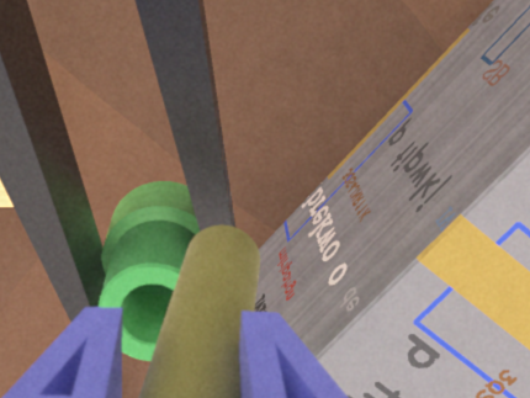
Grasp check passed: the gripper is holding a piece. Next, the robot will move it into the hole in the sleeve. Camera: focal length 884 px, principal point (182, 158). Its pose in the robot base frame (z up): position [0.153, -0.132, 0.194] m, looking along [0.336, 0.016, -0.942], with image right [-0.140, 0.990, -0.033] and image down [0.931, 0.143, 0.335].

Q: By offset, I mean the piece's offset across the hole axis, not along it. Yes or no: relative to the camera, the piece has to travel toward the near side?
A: No
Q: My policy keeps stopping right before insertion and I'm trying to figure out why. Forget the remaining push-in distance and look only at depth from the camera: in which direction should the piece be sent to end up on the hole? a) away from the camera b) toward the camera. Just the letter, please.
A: a
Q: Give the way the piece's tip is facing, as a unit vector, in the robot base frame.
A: [0.02, 0.11, -0.99]
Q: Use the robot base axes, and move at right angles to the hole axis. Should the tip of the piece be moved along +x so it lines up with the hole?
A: yes
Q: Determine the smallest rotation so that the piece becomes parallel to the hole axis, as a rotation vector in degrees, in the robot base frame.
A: [-6, 0, 0]
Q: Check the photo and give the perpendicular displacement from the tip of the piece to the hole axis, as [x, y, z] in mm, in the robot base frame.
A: [13.7, -6.9, 0.2]
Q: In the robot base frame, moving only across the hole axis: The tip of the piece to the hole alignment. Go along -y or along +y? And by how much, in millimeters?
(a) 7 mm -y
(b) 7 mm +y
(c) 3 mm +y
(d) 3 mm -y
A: a
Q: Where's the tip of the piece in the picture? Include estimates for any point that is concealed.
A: (223, 256)
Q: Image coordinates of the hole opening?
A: (153, 314)
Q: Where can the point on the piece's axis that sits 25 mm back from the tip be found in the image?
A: (197, 374)
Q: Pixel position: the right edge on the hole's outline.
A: (186, 317)
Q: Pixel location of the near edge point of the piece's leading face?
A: (226, 229)
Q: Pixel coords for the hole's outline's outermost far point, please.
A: (151, 343)
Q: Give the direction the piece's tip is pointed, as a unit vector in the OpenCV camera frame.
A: [0.14, -0.30, 0.94]
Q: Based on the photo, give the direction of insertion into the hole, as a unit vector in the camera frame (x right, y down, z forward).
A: [0.04, -0.31, 0.95]
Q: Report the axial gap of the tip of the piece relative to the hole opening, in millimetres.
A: 9 mm
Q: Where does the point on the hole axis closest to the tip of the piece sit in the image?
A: (147, 352)
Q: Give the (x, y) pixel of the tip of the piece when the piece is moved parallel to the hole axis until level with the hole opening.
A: (223, 224)
